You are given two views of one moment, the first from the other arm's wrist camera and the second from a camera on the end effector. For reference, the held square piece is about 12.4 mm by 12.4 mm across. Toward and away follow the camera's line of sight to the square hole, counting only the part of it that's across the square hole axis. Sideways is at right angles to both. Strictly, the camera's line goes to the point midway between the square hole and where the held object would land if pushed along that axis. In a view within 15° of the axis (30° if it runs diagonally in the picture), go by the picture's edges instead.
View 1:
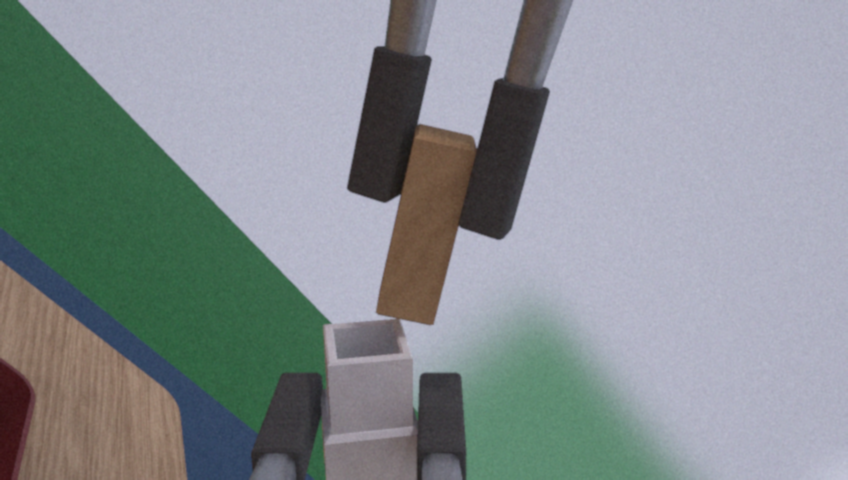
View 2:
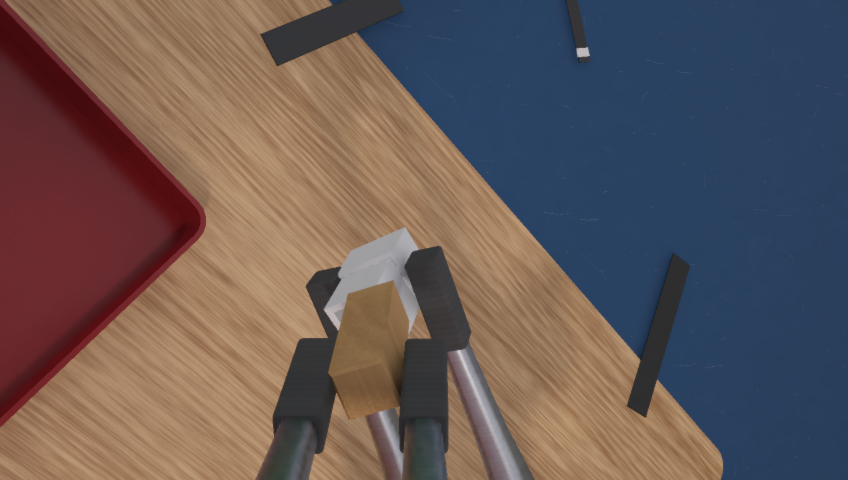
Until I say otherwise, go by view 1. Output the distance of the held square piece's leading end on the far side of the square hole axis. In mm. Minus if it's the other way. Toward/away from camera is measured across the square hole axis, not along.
6.3
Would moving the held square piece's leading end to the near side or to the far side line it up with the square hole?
Near side
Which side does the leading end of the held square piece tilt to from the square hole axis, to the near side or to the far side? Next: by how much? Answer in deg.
1.3 degrees to the near side
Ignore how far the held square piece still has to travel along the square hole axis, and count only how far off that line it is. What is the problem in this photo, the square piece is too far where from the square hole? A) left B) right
B
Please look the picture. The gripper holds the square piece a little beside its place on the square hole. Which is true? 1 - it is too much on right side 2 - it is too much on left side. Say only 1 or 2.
1
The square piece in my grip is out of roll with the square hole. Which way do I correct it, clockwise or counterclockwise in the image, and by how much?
Counterclockwise, by 11.0°.
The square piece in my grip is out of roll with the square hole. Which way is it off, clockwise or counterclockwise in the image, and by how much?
Clockwise, by 11.0°.
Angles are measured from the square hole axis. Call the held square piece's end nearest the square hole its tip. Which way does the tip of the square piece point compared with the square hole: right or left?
Left
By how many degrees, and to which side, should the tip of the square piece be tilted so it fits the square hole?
12.6° to the right
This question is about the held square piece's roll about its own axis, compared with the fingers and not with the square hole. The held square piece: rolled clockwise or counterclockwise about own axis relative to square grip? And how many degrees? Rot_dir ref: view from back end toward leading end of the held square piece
18.4 degrees counterclockwise
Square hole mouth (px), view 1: [366, 339]
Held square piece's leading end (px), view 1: [405, 309]
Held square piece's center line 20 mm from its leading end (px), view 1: [425, 223]
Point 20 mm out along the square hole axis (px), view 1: [363, 251]
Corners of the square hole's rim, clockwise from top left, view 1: [333, 327], [392, 322], [401, 352], [337, 358]
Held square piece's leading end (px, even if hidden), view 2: [379, 306]
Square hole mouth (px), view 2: [364, 324]
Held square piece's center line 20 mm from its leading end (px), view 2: [372, 345]
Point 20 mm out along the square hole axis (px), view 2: [342, 370]
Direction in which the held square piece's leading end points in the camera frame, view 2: [0.00, -0.38, 0.93]
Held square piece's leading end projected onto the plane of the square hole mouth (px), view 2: [382, 298]
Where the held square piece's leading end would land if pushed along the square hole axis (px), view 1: [405, 324]
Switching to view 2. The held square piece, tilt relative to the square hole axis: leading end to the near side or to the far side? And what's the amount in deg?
10.1 degrees to the far side
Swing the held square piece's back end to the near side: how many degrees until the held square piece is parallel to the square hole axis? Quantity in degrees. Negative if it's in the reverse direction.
-10.1
